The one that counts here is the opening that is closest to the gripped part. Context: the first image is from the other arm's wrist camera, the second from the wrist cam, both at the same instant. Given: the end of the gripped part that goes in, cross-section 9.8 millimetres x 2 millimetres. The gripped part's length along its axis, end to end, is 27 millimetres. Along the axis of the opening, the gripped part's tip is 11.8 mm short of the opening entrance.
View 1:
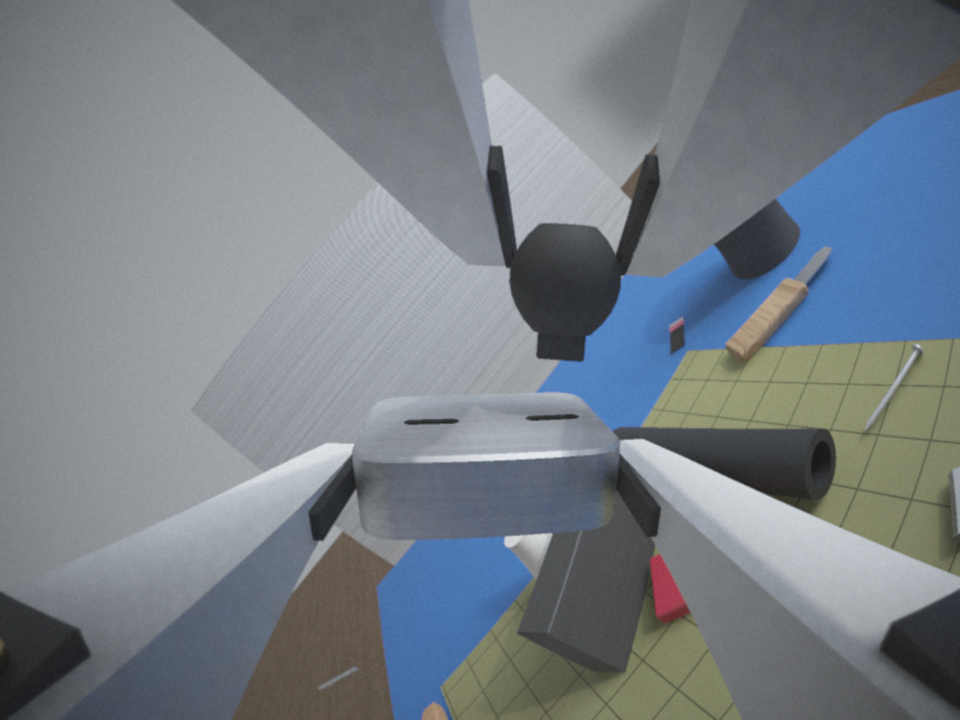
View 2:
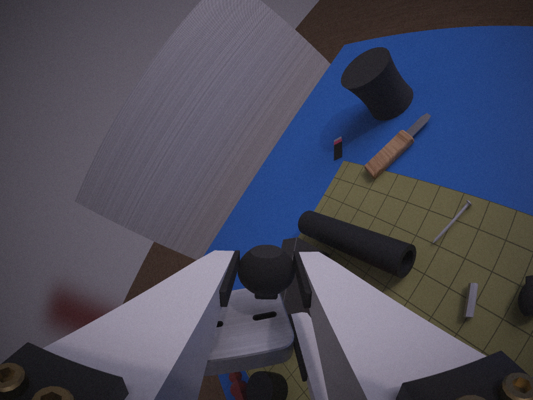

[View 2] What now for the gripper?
Tilt the gripped part's rear end 3 deg left, pivoting on its tip. Roll it 13 deg counterclockwise, as seen from its rear end. Shift the gripped part 1 mm left and 2 mm closer to the camera. Then guide it straight in.
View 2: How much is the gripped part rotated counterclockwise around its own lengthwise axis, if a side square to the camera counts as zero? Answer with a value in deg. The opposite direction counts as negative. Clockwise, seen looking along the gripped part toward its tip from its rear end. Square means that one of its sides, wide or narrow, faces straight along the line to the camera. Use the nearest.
0
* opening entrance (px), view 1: [552, 417]
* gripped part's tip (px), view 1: [559, 359]
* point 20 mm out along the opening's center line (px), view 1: [554, 320]
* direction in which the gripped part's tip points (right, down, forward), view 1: [-0.04, 0.98, 0.20]
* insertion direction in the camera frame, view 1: [0.01, 0.98, 0.20]
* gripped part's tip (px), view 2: [266, 297]
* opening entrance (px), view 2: [264, 316]
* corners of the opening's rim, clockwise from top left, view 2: [253, 316], [274, 311], [275, 315], [254, 320]
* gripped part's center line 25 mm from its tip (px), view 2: [266, 255]
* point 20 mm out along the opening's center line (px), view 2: [262, 288]
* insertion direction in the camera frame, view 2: [0.05, 0.85, 0.52]
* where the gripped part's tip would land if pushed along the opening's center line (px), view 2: [267, 312]
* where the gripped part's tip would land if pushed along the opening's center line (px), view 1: [558, 414]
